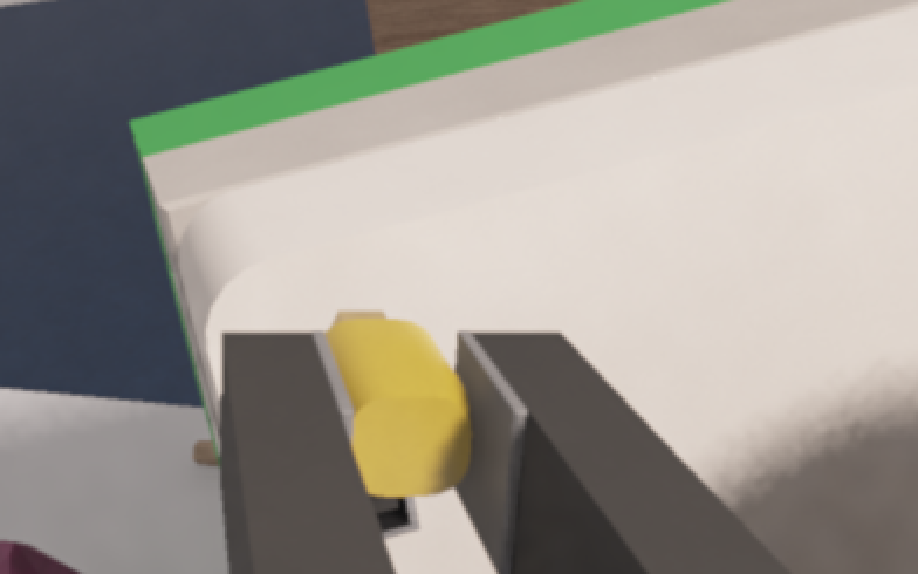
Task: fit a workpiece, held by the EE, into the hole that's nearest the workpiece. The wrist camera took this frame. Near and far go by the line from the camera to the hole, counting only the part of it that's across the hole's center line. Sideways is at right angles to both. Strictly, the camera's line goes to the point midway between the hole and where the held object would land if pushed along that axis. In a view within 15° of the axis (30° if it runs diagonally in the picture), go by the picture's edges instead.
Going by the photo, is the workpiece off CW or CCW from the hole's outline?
It's off 14° CW.
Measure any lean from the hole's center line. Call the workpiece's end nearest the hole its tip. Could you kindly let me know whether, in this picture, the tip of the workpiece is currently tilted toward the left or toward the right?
The tip is tilted toward the right.
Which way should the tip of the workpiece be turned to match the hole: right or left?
Left
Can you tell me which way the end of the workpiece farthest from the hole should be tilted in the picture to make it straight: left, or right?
Right
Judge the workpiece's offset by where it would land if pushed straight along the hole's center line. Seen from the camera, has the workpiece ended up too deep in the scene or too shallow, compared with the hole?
Too shallow
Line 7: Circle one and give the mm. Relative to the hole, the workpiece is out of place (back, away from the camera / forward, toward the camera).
Forward, toward the camera, 30.3 mm
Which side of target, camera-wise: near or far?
Near.
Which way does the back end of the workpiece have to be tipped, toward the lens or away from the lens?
Away from the lens
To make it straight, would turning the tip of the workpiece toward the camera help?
Yes
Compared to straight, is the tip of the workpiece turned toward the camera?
No
